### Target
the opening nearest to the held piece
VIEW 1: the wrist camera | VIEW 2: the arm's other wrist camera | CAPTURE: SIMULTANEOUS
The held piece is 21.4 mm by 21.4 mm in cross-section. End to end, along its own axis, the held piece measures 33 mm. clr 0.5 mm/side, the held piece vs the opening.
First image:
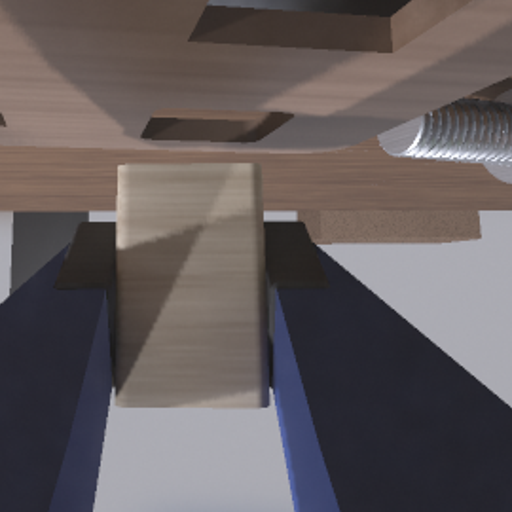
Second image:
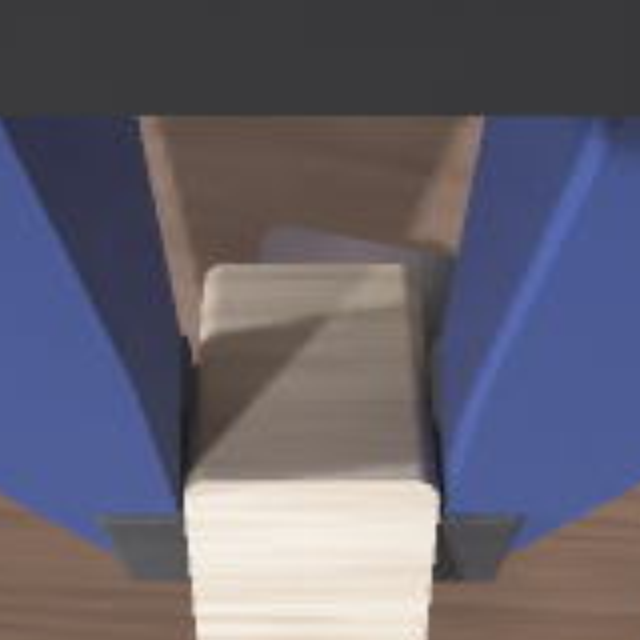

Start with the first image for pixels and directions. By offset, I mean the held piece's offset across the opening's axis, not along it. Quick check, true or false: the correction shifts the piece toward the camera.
False

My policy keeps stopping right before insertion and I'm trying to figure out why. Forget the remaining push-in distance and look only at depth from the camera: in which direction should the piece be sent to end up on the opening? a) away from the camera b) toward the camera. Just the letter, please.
a

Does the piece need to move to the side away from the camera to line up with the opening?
Yes

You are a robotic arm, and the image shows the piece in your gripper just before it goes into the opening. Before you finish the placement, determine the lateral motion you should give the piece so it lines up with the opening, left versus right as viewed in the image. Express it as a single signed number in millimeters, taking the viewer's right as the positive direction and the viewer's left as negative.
+3.9 mm

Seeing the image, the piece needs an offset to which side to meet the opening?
The right
